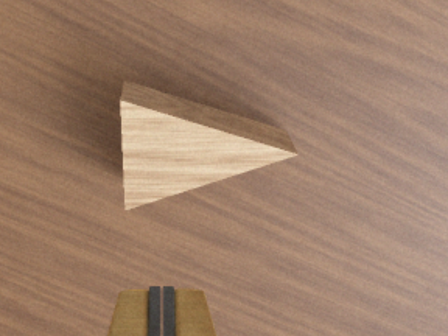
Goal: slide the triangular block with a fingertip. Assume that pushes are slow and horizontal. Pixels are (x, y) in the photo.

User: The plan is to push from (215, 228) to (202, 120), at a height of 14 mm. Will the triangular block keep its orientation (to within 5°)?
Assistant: No
